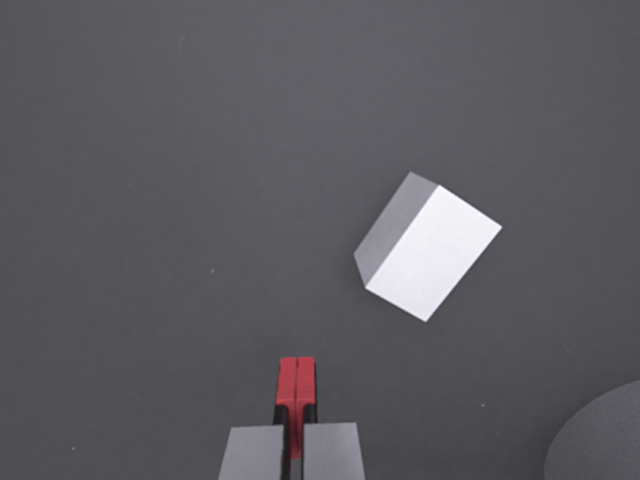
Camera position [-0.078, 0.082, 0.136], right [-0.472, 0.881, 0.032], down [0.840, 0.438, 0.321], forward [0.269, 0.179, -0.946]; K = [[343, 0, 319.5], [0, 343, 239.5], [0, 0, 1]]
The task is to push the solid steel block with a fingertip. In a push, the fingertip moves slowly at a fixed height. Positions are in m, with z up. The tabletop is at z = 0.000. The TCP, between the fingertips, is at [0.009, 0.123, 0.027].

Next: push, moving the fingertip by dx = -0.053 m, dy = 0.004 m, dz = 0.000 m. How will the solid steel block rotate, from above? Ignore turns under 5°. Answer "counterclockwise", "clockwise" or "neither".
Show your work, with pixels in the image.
The push goes from [298, 384] to [377, 278].
In the image, it goes mostly up.
The center of mass is at [417, 242]. Projected to the push's height, it's at [427, 253].
The push's line passes left of the center of mass.
Pushing up, left of the center of mass, turns it clockwise.
Answer: clockwise

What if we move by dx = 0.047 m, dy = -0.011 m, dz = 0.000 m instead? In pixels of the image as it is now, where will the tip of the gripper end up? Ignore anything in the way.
[224, 455]

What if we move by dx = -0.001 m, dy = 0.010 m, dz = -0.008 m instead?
[321, 376]

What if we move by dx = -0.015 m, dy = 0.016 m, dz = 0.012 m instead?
[357, 394]

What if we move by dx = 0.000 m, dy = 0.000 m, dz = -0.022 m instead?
[299, 348]

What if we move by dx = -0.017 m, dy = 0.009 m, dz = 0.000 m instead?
[339, 360]

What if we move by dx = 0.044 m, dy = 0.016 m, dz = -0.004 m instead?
[285, 462]
